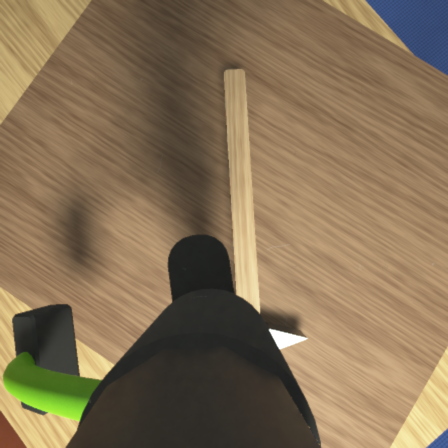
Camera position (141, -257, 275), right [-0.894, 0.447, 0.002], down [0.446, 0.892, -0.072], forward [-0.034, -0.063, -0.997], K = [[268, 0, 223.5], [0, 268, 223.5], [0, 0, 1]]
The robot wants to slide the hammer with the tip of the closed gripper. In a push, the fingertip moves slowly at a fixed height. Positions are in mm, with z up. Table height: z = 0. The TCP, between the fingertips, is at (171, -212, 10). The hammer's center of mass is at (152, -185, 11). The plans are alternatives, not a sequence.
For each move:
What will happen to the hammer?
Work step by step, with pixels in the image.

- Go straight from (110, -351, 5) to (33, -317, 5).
Center of mass: (245, 314)
Path: (209, 148) to (290, 143)
Looking along the push, its line passes 168 mm left of the center of mass.
Pushing on the left turns it clockwise.
Answer: It slides, and turns clockwise by about 20° (seen from above).

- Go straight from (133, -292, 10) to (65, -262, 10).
Center of mass: (245, 314)
Path: (214, 208) to (289, 204)
Looking along the push, its line passes 105 mm left of the center of mass.
Pushing on the left turns it clockwise.
Answer: It slides, and turns clockwise by about 25° (seen from above).

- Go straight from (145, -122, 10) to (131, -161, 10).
Center of mass: (245, 314)
Path: (282, 371) to (277, 327)
Looking along the push, its line passes 29 mm right of the center of mass.
Pushing on the right turns it counterclockwise.
Answer: It slides, and turns counterclockwise by about 15° (seen from above).

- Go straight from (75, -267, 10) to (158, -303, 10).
Center of mass: (245, 314)
Path: (278, 204) to (187, 209)
Looking along the push, its line passes 105 mm right of the center of mass.
Pushing on the right turns it counterclockwise.
Answer: It slides, and turns counterclockwise by about 30° (seen from above).

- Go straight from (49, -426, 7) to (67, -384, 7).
Center of mass: (245, 314)
Path: (229, 59) to (232, 101)
Looking along the push, its line passes 1 mm right of the center of mass.
That leaves almost no lever to turn it.
Answer: It slides along with almost no turn.

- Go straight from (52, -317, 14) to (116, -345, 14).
Center of mass: (245, 314)
Path: (275, 149) to (206, 153)
Looking along the push, its line passes 161 mm right of the center of mass.
Pushing on the right turns it counterclockwise.
Answer: It slides, and turns counterclockwise by about 15° (seen from above).

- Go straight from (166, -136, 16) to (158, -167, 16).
Center of mass: (245, 314)
Path: (257, 371) to (249, 336)
Looking along the push, its line passes 1 mm left of the center of mass.
That leaves almost no lever to turn it.
Answer: It slides along with almost no turn.

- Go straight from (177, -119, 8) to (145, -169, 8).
Center of mass: (245, 314)
Path: (253, 388) to (259, 325)
Looking along the push, its line passes 15 mm right of the center of mass.
Pushing on the right turns it counterclockwise.
Answer: It slides, and turns counterclockwise by about 10° (seen from above).
